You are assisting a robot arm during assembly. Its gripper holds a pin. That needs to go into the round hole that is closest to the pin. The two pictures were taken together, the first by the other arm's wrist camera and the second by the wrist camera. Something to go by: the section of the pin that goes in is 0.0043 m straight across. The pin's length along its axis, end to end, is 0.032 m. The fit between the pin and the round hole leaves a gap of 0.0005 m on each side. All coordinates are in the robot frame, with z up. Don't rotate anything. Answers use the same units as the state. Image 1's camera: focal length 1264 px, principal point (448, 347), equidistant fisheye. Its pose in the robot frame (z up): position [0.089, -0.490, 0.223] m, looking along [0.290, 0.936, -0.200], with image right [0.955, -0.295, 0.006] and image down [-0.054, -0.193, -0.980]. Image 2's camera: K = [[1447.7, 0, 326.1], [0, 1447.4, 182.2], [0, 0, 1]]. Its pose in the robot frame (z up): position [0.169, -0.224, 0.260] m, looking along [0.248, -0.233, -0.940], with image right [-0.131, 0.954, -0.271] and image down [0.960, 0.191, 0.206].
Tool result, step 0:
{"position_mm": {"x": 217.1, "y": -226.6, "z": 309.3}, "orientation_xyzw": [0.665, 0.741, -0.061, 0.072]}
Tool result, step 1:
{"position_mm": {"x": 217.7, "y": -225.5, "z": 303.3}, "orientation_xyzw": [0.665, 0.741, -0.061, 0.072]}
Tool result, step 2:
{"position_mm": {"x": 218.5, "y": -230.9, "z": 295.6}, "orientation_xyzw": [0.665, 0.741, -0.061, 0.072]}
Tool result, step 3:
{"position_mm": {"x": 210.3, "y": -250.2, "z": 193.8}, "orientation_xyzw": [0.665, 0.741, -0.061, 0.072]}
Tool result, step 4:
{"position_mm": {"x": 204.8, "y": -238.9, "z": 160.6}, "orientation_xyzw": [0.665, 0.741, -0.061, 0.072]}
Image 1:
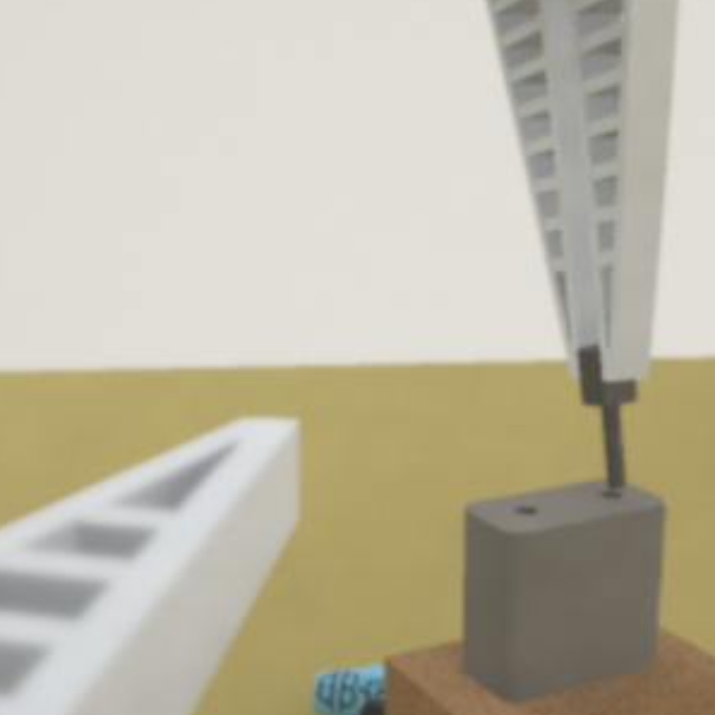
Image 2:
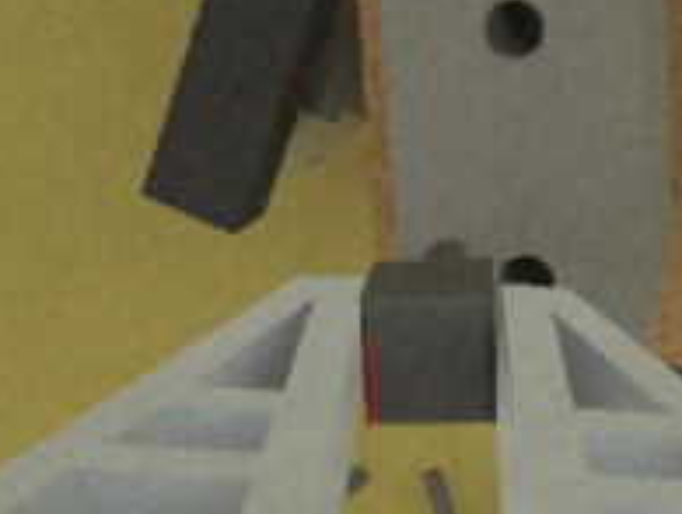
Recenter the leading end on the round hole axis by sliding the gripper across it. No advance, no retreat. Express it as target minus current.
{"x": 1.7, "y": 6.9, "z": 0.0}

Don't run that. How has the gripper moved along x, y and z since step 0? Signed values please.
{"x": -12.3, "y": -12.3, "z": -148.7}

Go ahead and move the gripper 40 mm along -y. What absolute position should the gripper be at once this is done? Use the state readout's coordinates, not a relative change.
{"x": 204.8, "y": -278.9, "z": 160.6}
